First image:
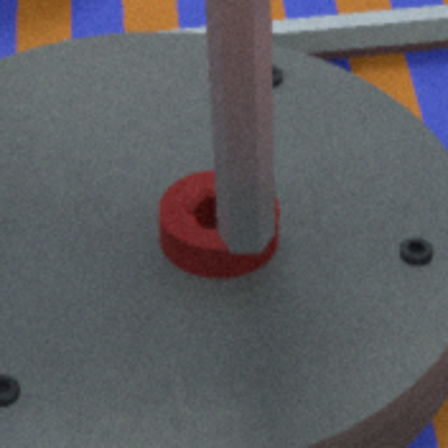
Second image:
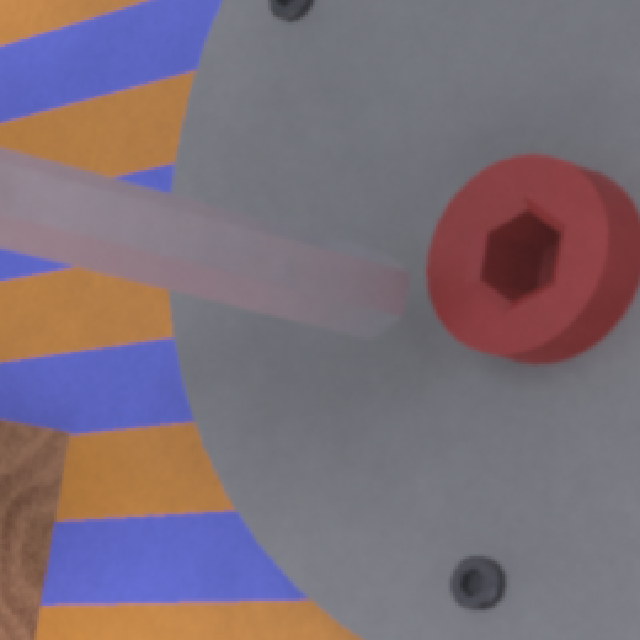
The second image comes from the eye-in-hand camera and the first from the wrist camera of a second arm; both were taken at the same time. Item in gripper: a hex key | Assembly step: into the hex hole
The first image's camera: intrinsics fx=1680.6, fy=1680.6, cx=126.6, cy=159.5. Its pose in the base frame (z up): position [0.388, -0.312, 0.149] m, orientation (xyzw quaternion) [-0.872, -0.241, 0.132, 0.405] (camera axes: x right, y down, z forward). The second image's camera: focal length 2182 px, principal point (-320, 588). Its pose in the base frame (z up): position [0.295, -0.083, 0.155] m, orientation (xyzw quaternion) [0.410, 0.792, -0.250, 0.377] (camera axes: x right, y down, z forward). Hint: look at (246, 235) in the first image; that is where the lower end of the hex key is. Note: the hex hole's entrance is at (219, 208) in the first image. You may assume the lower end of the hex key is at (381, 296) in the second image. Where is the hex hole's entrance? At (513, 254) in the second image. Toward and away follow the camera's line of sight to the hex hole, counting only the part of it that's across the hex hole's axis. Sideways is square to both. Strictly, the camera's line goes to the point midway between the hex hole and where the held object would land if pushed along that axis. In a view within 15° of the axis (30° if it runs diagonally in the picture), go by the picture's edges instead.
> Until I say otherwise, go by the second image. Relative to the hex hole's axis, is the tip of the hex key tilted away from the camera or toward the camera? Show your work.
Tip at (381, 296)
30 mm back along its center line: (58, 213)
If it were straight, that would be at (104, 221)
The difference has a component of 50.0 px away from the camera
At about 10.54 px/mm, that's 50.0 / 10.54 = 4.7 mm
Its tail end leans asin(4.7 / 30) = 9° that way, so its tip points toward the camera
=> toward
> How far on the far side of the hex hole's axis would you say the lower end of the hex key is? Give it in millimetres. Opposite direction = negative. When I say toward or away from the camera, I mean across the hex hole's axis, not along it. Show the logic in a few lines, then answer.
The second image: tip at (381, 296), hex hole at (513, 254)
The first image: tip at (246, 235), hex hole at (219, 208)
Let g be the gap along the axis, d the offset away from the second image's camera, and s the offset downward in the second image
s ≈ 5.5 mm
In the second image it looks 7.6 mm out along the axis: 0.58 g + 0.82 d - 0.02 s = 7.6
In the first image it looks -3.2 mm out along the axis: 0.75 g - 0.63 d - 0.19 s = -3.2
Solving: g = 3.2 mm, d = 7.2 mm
=> +7.2
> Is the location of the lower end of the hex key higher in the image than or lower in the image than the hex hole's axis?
lower
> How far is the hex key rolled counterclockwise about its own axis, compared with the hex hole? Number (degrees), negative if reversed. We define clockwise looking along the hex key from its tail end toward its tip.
+2
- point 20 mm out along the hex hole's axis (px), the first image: (218, 75)
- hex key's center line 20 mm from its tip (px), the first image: (242, 117)
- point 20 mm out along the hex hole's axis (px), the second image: (340, 201)
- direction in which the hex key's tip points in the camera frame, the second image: [0.88, 0.13, 0.46]
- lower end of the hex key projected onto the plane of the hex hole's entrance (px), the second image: (408, 304)
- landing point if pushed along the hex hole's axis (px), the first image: (246, 256)
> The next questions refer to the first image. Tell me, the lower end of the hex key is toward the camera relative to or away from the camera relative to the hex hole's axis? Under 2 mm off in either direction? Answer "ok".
toward
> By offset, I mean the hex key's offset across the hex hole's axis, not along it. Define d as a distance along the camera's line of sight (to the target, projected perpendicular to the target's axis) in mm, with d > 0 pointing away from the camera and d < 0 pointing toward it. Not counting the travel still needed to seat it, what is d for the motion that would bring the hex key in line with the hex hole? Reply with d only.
8.5
